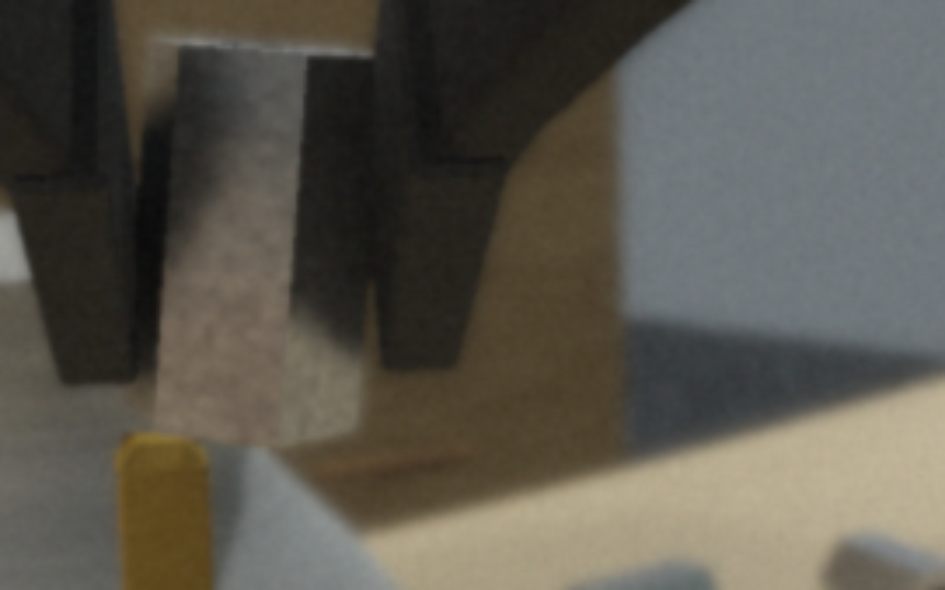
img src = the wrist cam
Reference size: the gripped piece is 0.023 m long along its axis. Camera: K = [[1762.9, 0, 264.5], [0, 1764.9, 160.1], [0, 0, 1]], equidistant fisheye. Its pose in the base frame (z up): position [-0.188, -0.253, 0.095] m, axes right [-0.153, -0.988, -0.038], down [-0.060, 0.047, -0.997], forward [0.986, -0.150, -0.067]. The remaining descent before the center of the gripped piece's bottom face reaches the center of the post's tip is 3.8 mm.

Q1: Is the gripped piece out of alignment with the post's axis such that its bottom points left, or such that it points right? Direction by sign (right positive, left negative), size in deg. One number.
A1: -6
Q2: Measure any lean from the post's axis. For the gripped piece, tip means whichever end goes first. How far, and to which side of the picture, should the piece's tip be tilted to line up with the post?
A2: 6° to the right
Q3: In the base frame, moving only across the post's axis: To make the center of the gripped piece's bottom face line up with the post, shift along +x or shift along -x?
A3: +x
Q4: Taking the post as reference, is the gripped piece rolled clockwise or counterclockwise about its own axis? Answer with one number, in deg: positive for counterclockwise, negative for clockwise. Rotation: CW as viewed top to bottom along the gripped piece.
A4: 13
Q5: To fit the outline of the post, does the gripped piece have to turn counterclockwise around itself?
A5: No
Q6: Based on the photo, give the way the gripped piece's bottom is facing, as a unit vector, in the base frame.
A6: [0.05, 0.10, -0.99]
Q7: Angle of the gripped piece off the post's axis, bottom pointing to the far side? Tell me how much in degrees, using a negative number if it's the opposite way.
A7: 2
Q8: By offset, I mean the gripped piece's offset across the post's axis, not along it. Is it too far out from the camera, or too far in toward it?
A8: Too far in toward the camera, 12.6 mm.
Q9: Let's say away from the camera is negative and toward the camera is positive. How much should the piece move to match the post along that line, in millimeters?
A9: -12.6 mm
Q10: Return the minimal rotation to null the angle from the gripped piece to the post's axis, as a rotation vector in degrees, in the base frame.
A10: [-6, 3, 0]
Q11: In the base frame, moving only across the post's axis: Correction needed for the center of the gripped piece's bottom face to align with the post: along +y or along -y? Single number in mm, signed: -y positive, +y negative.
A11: -3.8
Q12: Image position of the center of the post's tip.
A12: (160, 437)
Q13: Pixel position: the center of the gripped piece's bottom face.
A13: (239, 418)
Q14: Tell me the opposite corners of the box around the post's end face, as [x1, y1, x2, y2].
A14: [122, 427, 199, 447]
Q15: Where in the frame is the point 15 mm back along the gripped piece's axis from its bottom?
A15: (256, 178)
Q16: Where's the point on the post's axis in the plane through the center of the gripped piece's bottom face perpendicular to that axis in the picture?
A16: (157, 383)
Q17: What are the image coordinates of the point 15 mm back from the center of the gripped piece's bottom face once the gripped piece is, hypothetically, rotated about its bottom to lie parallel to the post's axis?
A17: (229, 176)
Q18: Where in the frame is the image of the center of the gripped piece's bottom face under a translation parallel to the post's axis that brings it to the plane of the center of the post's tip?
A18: (241, 478)
